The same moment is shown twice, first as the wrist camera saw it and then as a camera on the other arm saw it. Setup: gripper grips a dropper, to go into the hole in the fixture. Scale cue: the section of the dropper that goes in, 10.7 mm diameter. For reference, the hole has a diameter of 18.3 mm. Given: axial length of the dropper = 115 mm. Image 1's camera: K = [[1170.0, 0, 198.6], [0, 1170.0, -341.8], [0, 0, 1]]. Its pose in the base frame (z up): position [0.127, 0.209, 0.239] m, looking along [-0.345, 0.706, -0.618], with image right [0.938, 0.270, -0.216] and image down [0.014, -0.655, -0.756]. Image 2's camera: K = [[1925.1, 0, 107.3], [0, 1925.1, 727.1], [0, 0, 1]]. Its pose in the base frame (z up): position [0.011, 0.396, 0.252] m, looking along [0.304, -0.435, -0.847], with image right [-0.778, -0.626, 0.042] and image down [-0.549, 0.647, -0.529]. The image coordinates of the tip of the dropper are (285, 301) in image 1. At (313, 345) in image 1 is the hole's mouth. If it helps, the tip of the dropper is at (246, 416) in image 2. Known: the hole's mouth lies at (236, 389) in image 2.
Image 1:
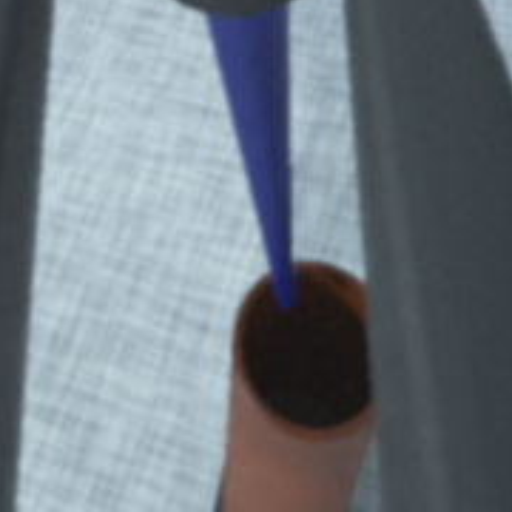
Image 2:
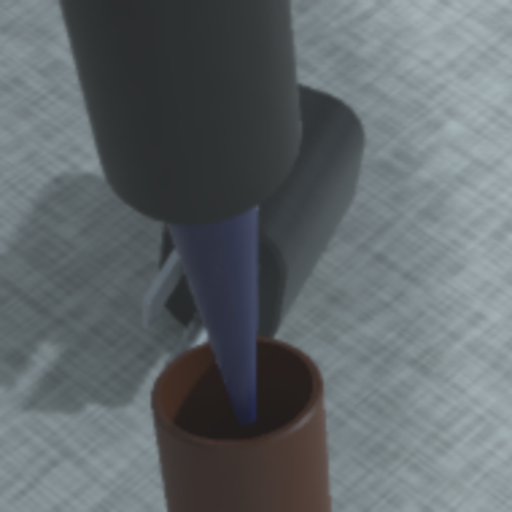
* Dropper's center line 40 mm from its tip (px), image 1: (253, 58)
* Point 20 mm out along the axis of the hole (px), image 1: (325, 286)
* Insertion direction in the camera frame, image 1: [0.00, 0.73, 0.68]
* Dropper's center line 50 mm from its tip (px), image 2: (203, 162)
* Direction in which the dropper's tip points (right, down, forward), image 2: [0.15, 0.32, 0.94]
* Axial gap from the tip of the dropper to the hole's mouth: 0.5 mm
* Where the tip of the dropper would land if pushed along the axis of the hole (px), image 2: (246, 420)
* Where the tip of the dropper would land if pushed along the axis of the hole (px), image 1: (285, 303)
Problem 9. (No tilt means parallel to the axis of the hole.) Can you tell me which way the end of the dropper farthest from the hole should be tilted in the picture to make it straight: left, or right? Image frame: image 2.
Right
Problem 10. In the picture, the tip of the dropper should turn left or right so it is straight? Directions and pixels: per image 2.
left
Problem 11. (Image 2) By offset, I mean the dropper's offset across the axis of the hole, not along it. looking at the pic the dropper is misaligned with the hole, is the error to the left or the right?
to the right
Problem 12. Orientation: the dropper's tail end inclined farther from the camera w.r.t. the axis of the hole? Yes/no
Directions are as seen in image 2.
No
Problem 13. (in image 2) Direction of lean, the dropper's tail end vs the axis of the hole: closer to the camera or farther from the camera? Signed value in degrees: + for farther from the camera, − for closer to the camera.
-21.1
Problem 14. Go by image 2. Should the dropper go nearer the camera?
No
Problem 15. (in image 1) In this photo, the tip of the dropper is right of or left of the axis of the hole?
Left
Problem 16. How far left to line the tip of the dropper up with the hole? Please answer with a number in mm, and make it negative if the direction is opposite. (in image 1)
-4.3
